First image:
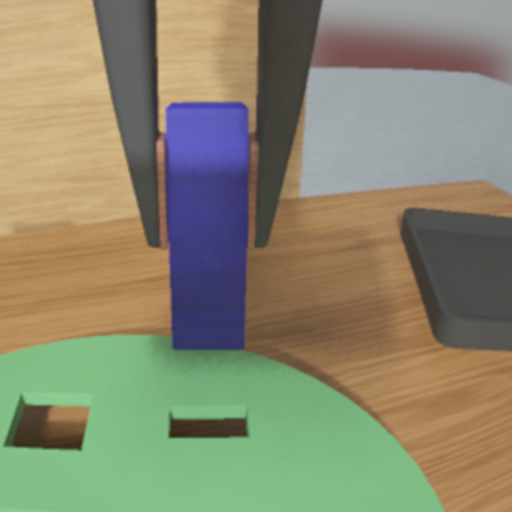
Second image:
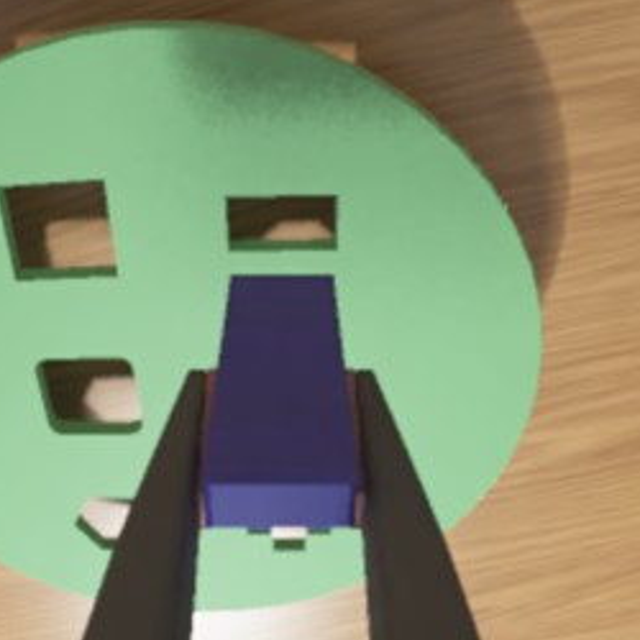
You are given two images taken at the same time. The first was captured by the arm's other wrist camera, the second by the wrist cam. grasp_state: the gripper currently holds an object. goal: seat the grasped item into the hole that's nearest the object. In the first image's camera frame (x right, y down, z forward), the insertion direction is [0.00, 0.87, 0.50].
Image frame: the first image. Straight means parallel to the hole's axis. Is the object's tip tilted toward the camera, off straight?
Yes.
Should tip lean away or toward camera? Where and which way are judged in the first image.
away
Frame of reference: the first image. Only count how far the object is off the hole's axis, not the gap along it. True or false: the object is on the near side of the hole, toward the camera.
False
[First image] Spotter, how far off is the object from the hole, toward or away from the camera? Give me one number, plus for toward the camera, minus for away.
-0.9 mm
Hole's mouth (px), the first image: (208, 421)
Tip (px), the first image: (208, 344)
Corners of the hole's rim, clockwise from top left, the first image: (169, 406), (246, 405), (249, 437), (168, 438)
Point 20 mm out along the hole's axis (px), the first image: (208, 365)
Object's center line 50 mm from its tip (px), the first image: (207, 133)
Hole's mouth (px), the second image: (282, 223)
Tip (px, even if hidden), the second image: (282, 293)
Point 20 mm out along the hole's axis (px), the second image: (282, 278)
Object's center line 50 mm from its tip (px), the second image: (280, 471)
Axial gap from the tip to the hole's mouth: 25.9 mm
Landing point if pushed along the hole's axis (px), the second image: (282, 219)
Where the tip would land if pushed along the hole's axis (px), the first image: (208, 419)
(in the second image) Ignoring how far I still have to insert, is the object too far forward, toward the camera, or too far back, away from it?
It's too far forward.
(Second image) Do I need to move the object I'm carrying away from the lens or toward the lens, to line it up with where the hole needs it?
I need to move it away from the lens.
